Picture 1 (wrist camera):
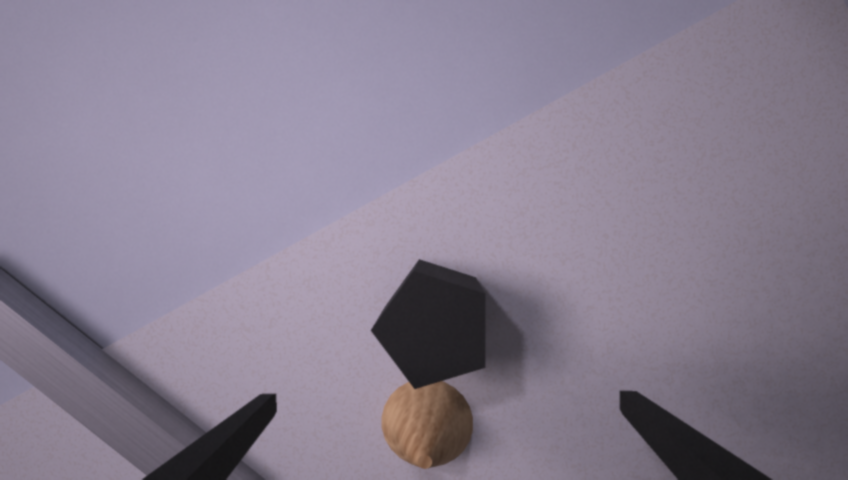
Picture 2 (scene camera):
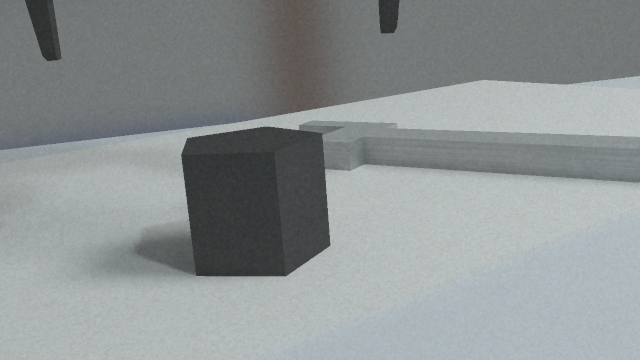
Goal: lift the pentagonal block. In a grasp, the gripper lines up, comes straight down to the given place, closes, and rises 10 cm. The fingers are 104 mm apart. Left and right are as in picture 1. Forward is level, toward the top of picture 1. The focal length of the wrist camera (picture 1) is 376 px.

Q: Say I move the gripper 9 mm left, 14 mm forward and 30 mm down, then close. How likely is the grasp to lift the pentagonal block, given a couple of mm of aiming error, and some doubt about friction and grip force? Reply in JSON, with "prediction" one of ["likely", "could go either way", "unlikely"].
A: {"prediction": "could go either way"}
